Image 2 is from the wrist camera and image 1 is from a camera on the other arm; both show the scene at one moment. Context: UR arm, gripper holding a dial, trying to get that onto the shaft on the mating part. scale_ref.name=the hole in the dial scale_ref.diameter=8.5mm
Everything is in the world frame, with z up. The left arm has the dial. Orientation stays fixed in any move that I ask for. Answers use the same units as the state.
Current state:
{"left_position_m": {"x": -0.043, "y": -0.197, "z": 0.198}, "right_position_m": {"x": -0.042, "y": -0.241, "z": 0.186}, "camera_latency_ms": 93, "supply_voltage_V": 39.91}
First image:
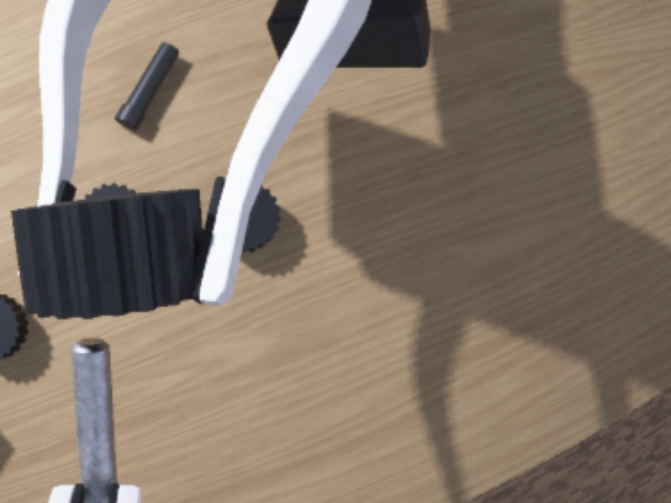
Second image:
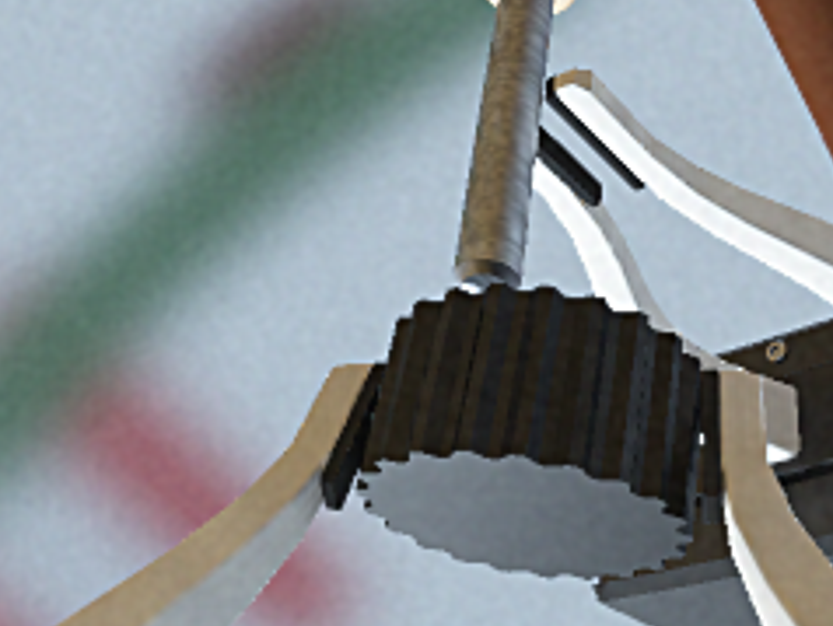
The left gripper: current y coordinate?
-0.197
